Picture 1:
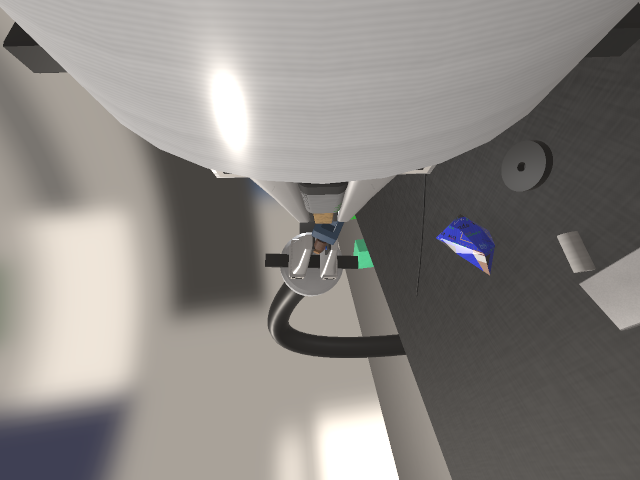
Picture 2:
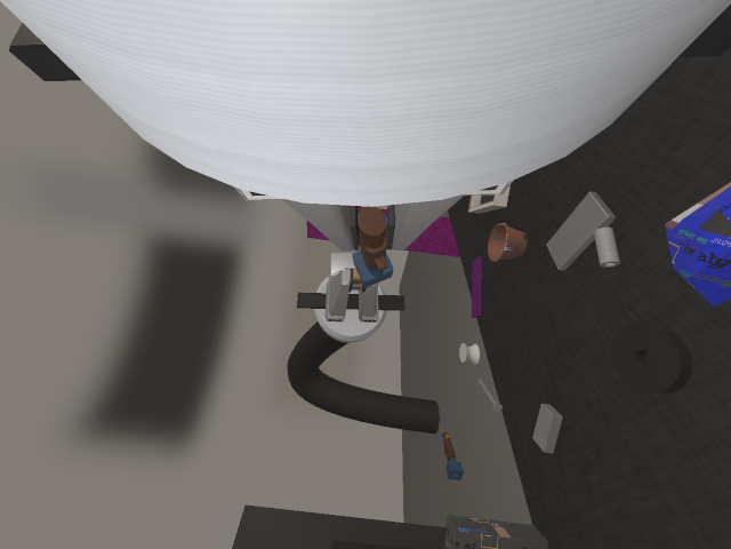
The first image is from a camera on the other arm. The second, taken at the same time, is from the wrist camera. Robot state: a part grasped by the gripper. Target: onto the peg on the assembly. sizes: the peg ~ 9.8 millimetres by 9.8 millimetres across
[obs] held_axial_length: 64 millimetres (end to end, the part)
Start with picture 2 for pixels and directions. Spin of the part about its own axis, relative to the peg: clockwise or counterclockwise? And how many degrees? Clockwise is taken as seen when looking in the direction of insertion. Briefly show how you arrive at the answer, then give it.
Across its leading end, its midline runs from [358, 275] to [386, 263]
Matched to the peg, that would run from [357, 269] to [388, 269]
So it's rolled about 24° counterclockwise
Final answer: Counterclockwise, 24°
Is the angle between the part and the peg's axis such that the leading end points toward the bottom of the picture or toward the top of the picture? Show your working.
Leading end at [372, 269]
50 mm back along its center line: [372, 234]
If it were straight, that would be at [387, 252]
The difference has a component of 18.5 px toward the top of the picture
At about 2.12 px/mm, that's 18.5 / 2.12 = 8.7 mm
Its back end leans asin(8.7 / 50) = 10° that way, so its leading end points toward the bottom of the picture
Final answer: Down
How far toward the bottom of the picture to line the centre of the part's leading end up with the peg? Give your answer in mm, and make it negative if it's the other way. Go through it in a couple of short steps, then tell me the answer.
Leading end at [372, 269], peg at [360, 273]
Gap along the axis ≈ 42.2 mm
Pushed straight on, it lands at [365, 277]
Its miss has a component of 3.7 px toward the bottom of the picture
Scale that way ≈ 1.27 px/mm
Offset = 3.7 / 1.27 = 2.9 mm
Final answer: -2.9
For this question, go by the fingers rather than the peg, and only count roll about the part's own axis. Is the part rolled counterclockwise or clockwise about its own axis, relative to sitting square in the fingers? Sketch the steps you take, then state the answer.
Across its leading end, its midline runs from [358, 275] to [386, 263]
Square in the fingers, that would run from [357, 269] to [388, 269]
So it's rolled about 23° counterclockwise
Final answer: Counterclockwise
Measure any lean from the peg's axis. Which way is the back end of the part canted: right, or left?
It's canted left.
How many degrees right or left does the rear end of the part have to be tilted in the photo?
8° right.
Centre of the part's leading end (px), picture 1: [329, 224]
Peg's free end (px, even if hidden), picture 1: [323, 215]
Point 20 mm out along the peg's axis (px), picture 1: [323, 222]
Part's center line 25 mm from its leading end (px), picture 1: [324, 234]
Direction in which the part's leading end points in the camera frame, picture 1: [0.13, -0.29, -0.95]
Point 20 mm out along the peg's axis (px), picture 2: [362, 269]
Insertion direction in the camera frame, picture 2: [-0.11, 0.13, 0.99]
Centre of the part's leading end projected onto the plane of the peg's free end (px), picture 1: [331, 210]
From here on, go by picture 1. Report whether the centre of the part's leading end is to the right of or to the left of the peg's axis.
Right
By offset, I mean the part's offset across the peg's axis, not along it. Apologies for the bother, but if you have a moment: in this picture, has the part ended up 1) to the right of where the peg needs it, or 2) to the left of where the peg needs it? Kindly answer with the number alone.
1
